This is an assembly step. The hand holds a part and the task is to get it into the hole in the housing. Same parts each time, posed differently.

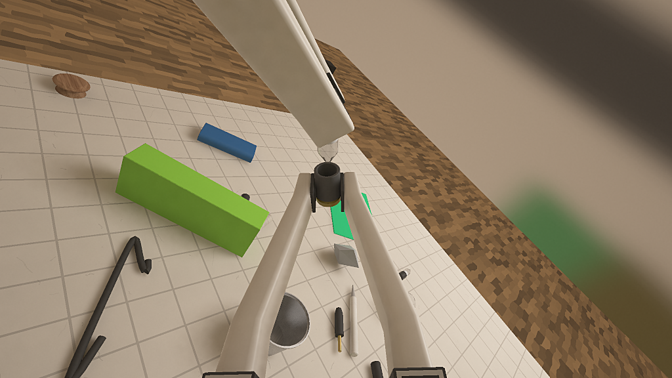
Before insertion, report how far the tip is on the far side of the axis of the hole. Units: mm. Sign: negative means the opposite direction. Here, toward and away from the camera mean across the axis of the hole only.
-4.2
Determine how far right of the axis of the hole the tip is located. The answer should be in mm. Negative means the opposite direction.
0.8
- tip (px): [328, 161]
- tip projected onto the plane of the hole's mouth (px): [328, 174]

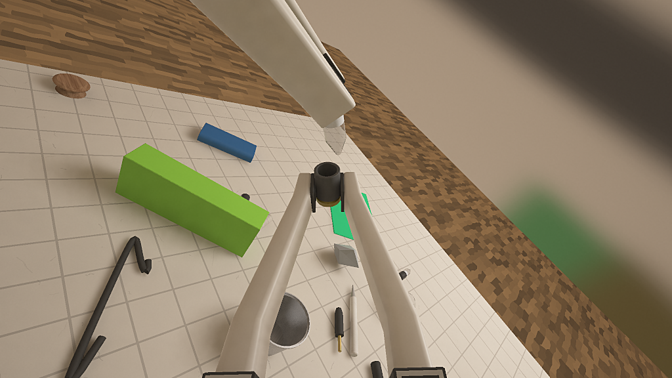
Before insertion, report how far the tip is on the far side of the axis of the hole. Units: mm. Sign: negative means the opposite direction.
-4.4
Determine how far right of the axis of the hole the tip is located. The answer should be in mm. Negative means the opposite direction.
6.3
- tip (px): [338, 153]
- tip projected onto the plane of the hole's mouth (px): [338, 174]

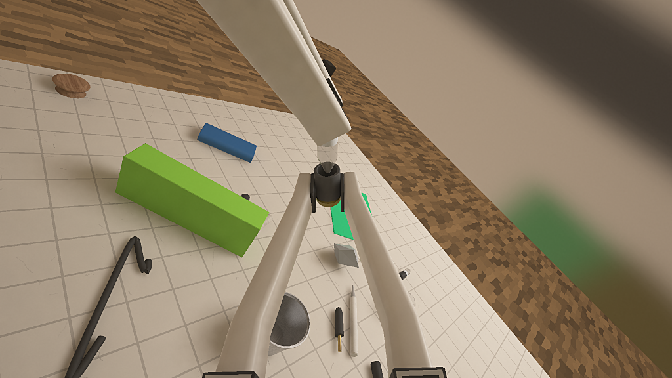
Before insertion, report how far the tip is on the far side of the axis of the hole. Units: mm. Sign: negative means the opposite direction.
-4.3
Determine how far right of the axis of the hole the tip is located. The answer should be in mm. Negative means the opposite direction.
0.4
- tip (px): [327, 171]
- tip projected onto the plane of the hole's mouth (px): [327, 174]

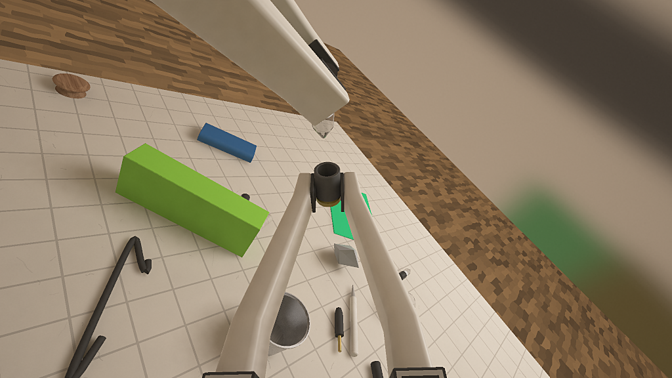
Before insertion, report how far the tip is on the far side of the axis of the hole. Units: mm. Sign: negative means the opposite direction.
-2.3
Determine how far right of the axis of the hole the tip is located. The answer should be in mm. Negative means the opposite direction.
-0.9
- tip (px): [323, 136]
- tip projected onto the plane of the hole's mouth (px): [325, 172]

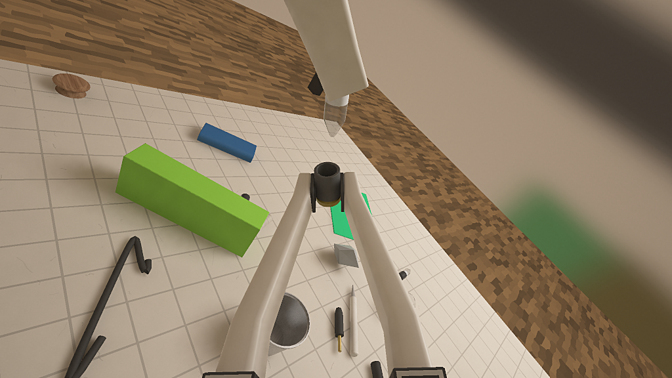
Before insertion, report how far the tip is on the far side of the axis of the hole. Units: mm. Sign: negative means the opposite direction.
-2.0
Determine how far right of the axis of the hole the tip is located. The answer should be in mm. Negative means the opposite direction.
3.6
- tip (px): [332, 135]
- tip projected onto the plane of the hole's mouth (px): [333, 171]

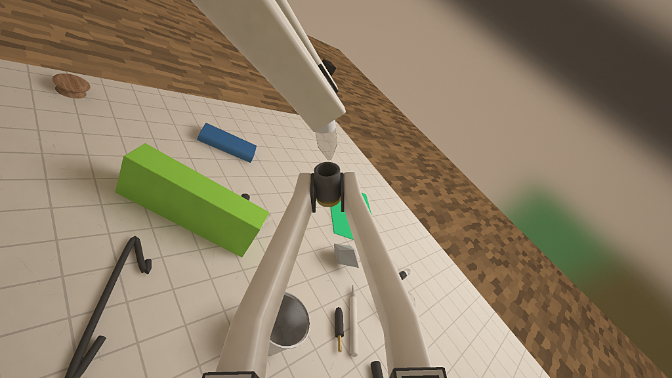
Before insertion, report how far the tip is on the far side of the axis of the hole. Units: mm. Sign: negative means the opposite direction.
0.3
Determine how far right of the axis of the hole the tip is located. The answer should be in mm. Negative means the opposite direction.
1.7
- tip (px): [329, 158]
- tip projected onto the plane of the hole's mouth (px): [330, 169]

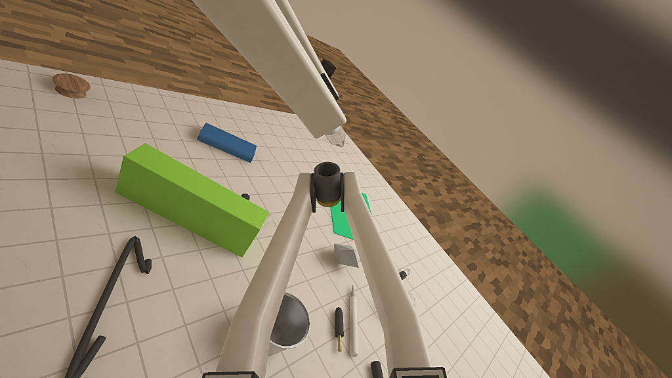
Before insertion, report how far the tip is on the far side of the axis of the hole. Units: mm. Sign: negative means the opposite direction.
18.3
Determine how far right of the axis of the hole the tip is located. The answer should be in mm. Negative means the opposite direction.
8.8
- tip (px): [341, 145]
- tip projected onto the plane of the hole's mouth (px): [341, 149]

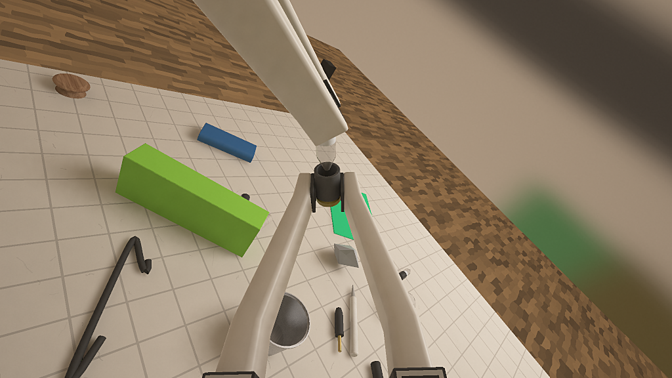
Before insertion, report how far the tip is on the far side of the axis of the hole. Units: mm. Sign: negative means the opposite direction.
0.0
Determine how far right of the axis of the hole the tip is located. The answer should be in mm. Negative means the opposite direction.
0.0
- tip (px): [327, 169]
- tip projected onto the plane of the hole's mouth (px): [327, 169]
